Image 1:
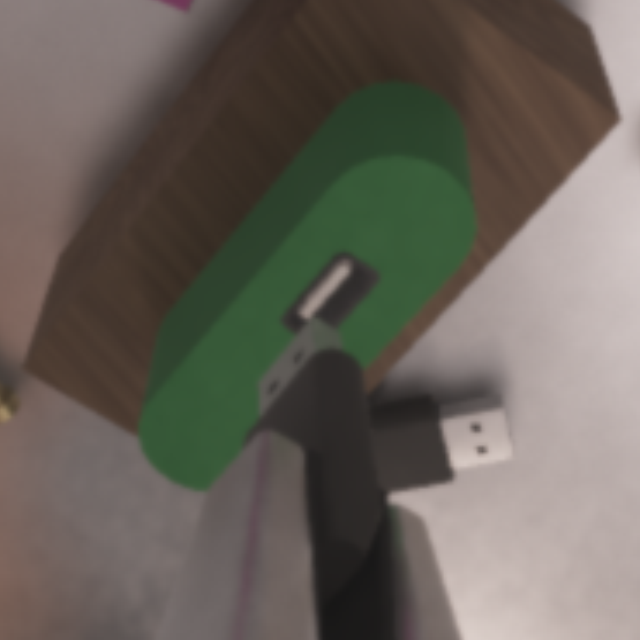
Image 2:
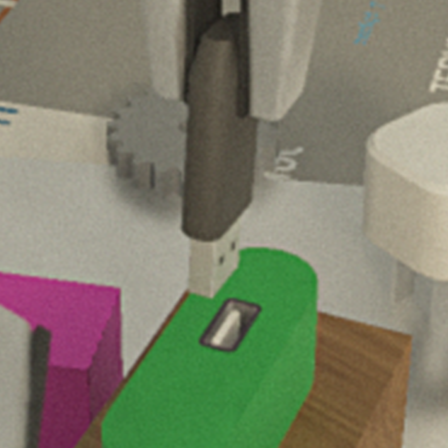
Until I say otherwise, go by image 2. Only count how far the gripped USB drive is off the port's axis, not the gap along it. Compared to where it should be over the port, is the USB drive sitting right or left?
left
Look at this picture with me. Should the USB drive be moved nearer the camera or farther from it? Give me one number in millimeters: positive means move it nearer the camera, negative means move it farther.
-2 mm
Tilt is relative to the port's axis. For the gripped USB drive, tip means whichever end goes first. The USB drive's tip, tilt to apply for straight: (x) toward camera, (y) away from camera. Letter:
y
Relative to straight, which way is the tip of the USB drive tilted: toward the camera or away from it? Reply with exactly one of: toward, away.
toward
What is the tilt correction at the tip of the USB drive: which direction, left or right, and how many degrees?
Right, 3°
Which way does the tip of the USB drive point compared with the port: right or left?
Left
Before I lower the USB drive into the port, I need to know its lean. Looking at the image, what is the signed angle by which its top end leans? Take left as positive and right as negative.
-3°
